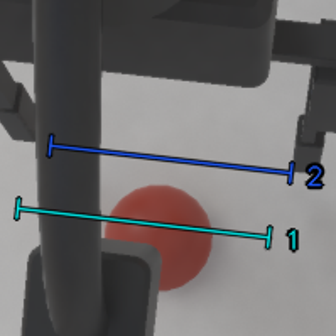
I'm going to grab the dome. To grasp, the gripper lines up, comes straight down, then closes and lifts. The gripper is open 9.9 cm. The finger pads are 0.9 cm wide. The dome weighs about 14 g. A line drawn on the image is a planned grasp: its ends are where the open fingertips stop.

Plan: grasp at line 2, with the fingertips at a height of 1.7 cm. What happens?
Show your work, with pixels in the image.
Open fingertips: [50, 145] and [291, 173]
Way in: clear.
Between the pads: nothing. They close 1.1 cm to the side of it.
Answer: The fingers miss it, and close on air.
